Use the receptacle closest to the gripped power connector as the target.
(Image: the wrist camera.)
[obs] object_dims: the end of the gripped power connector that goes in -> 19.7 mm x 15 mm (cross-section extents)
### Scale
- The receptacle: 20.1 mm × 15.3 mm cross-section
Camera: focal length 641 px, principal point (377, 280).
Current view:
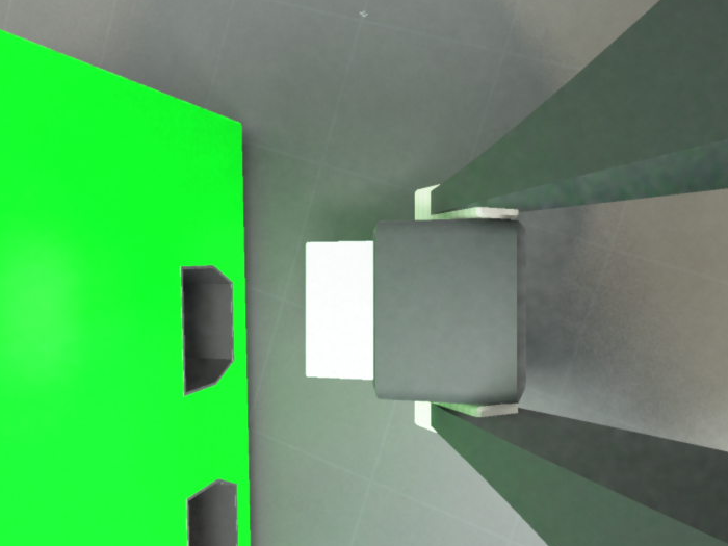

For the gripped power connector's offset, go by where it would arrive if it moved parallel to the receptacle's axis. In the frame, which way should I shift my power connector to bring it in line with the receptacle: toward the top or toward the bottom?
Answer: bottom
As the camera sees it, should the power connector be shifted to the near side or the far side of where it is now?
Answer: the far side
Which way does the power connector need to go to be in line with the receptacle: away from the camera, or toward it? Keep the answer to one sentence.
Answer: It needs to go away from the camera.
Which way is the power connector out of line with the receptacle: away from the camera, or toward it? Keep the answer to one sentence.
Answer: It is out of line toward the camera.
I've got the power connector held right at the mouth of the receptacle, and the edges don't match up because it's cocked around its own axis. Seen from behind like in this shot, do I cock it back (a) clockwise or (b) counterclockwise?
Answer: b
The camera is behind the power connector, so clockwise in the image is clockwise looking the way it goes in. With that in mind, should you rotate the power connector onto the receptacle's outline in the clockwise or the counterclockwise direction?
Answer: Rotate it in the counterclockwise direction.
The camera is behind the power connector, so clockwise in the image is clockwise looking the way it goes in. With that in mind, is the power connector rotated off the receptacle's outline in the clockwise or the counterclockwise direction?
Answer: It's rotated off in the clockwise direction.
